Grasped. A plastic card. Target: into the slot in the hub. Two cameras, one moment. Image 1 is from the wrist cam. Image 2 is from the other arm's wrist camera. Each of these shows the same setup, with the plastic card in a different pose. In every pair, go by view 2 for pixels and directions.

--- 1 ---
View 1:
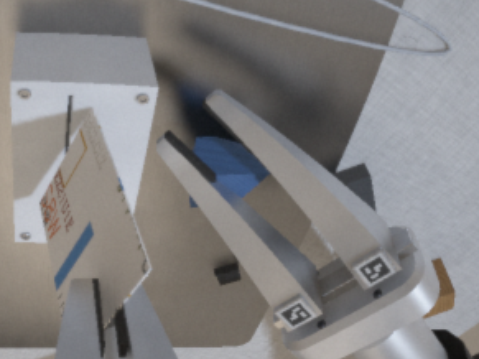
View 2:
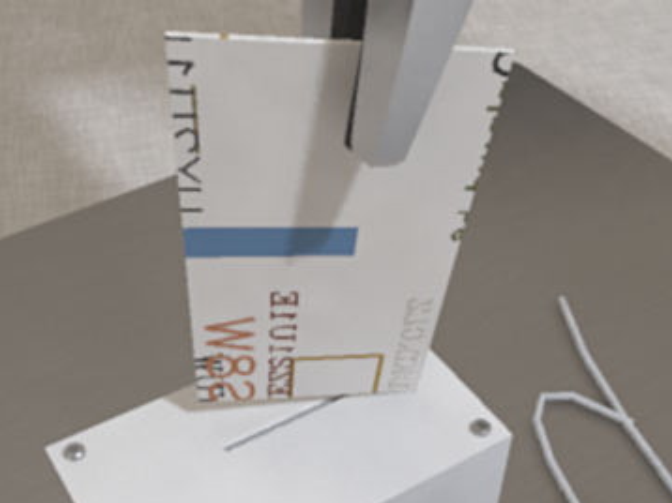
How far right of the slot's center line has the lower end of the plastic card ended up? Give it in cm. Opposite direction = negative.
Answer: -0.27

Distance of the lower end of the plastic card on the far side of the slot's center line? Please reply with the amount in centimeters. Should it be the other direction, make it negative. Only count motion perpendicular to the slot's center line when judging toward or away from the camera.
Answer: -0.03

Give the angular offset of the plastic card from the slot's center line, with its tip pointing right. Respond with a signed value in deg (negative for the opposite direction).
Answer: -7

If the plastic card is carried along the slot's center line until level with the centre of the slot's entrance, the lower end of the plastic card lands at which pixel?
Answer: (311, 404)

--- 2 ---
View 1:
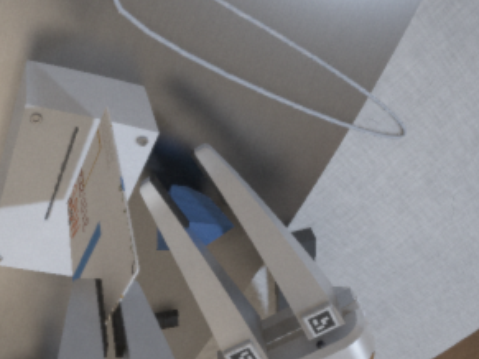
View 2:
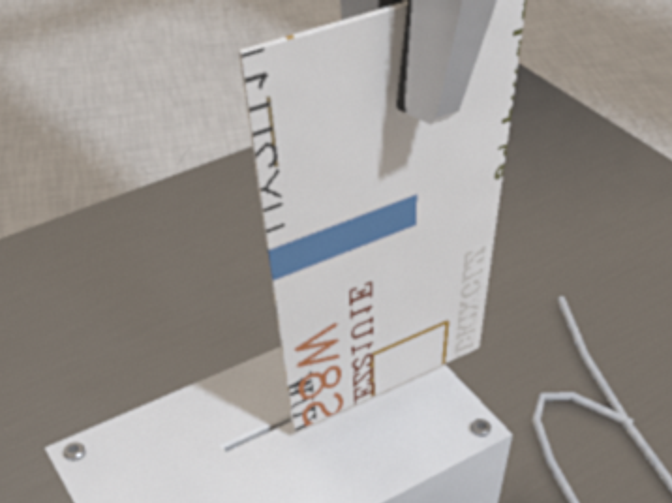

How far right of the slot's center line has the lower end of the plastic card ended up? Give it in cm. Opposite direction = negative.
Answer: 1.70

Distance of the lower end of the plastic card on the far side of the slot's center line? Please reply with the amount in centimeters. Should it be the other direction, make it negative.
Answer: 0.18

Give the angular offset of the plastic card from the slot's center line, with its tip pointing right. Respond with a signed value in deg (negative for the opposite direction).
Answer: 0

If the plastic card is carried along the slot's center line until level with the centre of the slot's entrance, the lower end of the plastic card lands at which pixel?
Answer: (389, 395)

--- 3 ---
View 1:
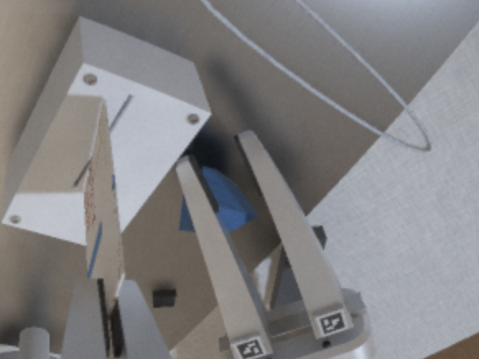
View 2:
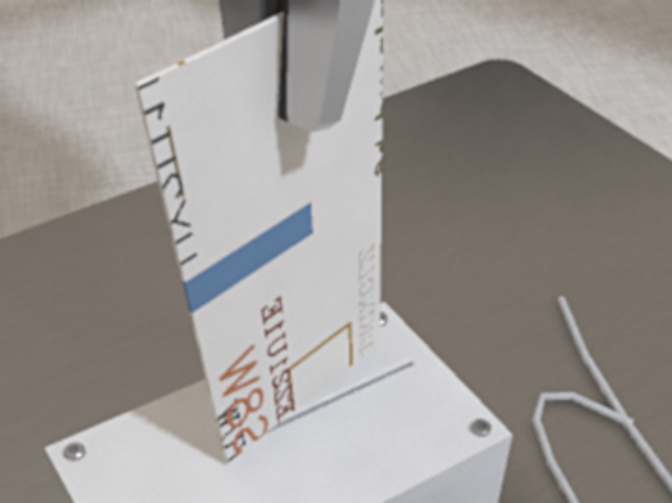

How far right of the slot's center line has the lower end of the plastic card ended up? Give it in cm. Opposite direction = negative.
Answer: -0.37

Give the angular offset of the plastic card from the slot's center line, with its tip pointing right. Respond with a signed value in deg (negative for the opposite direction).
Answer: 0

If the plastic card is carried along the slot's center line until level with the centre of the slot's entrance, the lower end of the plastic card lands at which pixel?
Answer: (307, 403)

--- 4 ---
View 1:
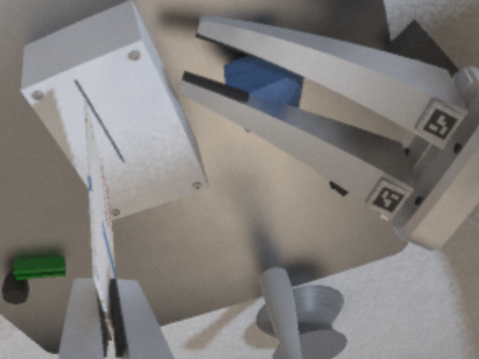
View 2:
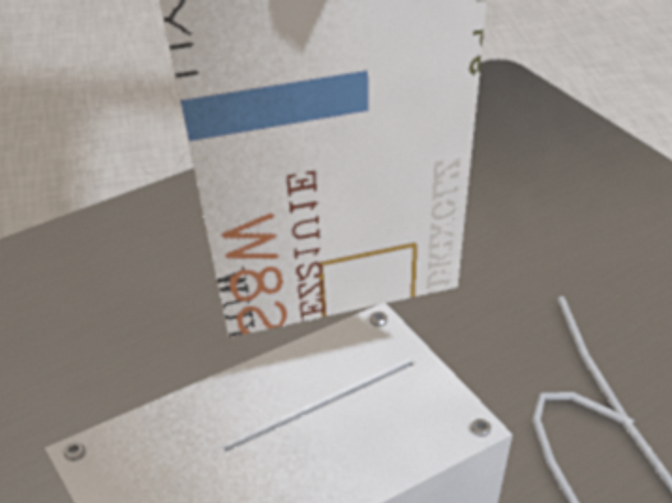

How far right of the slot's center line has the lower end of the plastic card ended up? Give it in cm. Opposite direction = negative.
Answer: 0.70

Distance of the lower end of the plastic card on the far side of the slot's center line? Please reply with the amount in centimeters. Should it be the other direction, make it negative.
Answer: 0.36

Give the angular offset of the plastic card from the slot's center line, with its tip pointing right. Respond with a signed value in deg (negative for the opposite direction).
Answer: 0

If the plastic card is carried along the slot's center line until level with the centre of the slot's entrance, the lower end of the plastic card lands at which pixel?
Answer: (349, 391)
